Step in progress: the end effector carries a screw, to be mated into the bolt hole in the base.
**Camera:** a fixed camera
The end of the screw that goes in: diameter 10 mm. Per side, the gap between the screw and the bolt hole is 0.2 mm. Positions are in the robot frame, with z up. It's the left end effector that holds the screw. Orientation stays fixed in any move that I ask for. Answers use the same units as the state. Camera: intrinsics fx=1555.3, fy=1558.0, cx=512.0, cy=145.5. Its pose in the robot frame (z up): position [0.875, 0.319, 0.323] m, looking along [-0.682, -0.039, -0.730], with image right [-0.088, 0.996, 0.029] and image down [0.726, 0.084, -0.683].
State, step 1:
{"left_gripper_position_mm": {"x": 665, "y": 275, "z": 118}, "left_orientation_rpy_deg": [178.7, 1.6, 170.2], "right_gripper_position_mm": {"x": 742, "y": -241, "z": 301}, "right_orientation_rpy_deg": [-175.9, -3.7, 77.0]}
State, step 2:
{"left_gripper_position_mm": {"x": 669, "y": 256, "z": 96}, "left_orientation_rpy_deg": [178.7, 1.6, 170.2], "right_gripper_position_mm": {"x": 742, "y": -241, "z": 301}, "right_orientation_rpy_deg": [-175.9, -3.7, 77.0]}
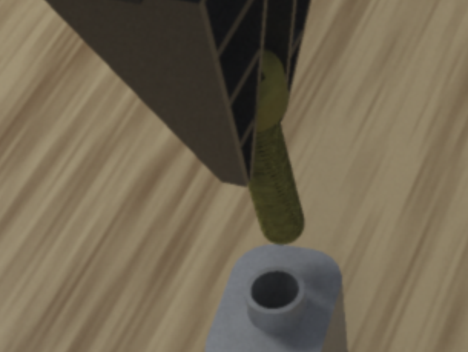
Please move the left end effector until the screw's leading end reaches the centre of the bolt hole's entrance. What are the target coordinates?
{"x": 685, "y": 257, "z": 93}

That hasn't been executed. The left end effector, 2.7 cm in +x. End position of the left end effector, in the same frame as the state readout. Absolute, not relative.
{"x": 696, "y": 256, "z": 96}

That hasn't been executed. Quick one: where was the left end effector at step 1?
{"x": 665, "y": 275, "z": 118}
